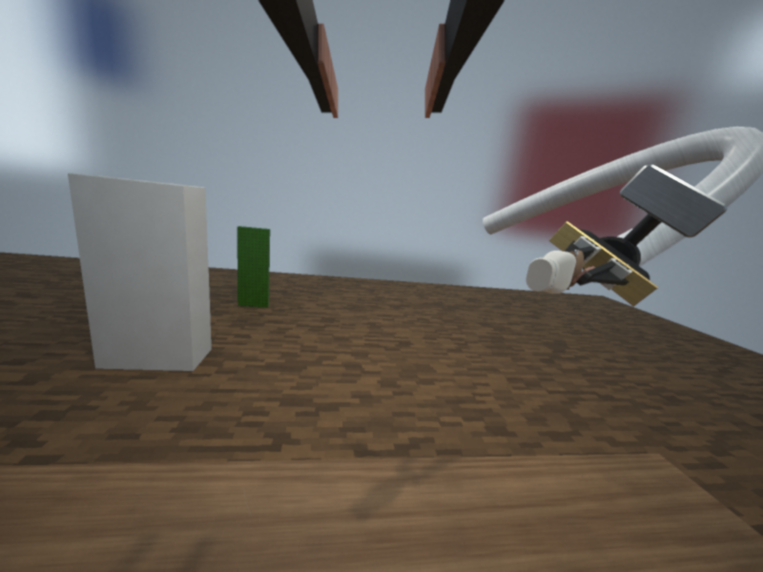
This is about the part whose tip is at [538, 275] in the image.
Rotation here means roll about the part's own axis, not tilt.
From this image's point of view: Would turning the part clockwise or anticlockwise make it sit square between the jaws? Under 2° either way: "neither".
Clockwise
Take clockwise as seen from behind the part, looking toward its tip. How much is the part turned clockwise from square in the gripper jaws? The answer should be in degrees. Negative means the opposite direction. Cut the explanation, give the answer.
29
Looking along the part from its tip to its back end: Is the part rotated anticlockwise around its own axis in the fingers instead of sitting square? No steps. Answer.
Yes
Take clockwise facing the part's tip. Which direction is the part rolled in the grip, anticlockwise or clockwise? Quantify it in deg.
Anticlockwise, 29°
